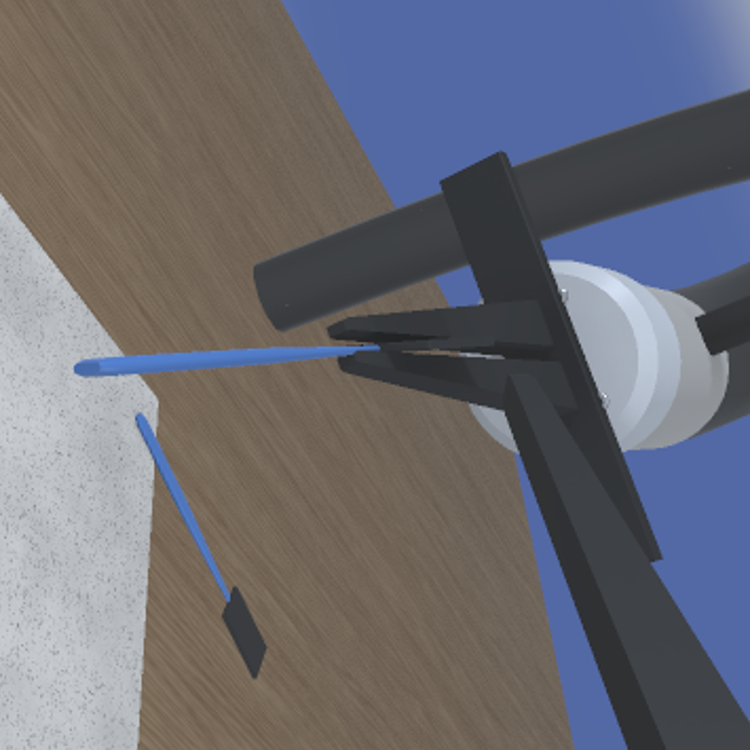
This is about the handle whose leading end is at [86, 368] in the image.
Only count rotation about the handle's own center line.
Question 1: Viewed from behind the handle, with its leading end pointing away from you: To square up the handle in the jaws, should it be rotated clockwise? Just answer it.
Yes

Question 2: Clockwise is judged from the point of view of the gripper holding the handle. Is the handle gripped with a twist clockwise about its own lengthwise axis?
No
